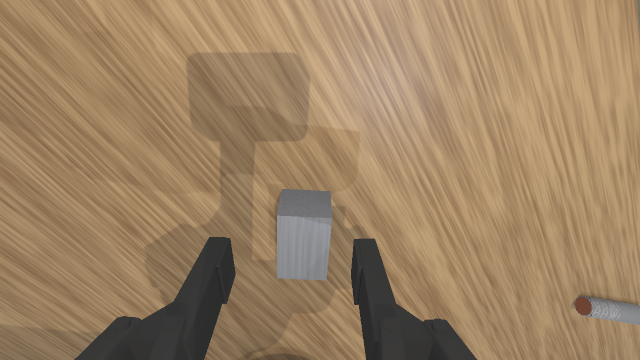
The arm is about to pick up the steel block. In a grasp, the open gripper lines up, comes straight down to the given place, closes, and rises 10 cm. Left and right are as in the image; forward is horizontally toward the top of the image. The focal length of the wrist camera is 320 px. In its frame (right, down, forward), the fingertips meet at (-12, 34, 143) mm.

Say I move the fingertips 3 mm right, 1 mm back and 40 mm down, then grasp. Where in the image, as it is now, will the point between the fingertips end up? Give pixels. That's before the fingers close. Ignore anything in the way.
(303, 208)

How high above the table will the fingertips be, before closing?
20 mm

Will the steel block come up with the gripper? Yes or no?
Yes

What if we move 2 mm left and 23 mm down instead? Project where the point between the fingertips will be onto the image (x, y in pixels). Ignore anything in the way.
(292, 226)

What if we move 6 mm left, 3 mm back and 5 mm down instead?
(279, 254)
